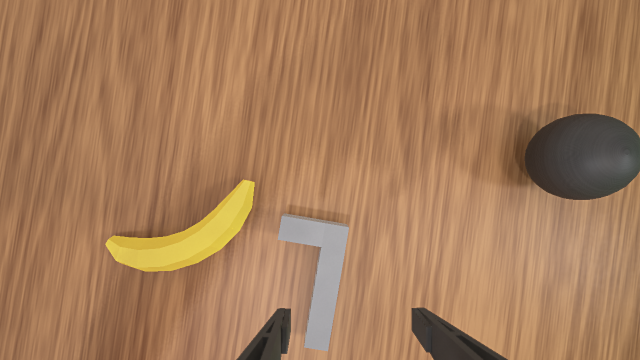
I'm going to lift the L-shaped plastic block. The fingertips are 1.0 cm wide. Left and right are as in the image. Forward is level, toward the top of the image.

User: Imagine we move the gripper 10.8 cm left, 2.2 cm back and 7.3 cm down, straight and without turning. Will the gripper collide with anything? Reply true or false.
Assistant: false

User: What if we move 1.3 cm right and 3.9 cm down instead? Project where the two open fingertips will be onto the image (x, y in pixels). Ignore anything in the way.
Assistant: [319, 286] and [409, 286]

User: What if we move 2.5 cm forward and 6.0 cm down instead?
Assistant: [299, 236] and [379, 236]

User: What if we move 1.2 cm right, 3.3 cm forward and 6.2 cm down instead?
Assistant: [317, 224] and [396, 224]
